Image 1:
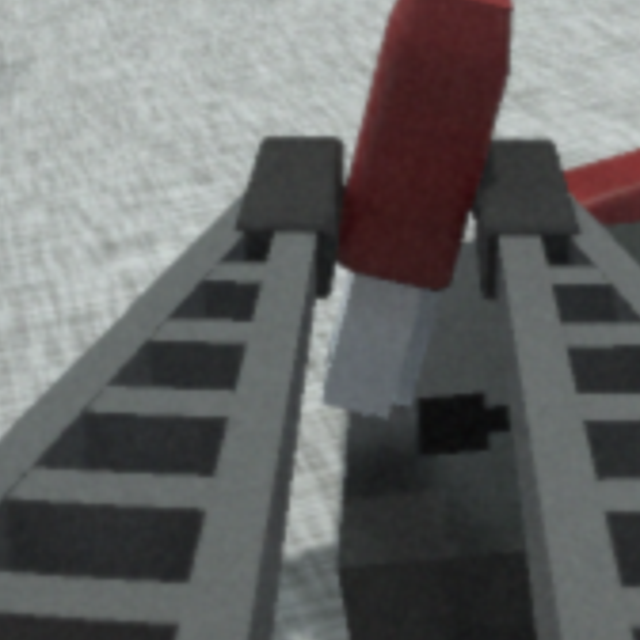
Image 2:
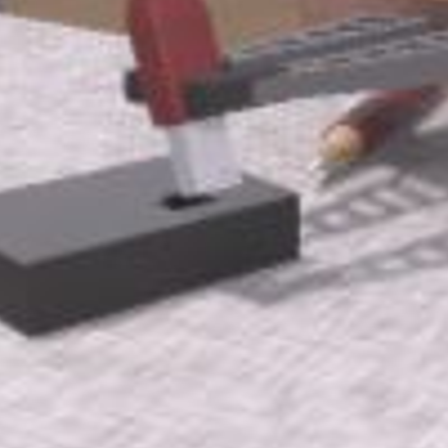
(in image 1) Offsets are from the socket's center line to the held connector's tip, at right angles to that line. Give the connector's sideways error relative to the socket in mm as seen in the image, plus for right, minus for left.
-9 mm

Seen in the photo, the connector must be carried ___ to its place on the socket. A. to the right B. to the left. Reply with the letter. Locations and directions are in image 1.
A

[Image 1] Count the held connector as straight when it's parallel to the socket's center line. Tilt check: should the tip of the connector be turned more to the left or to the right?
right

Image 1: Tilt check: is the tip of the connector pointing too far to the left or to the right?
left
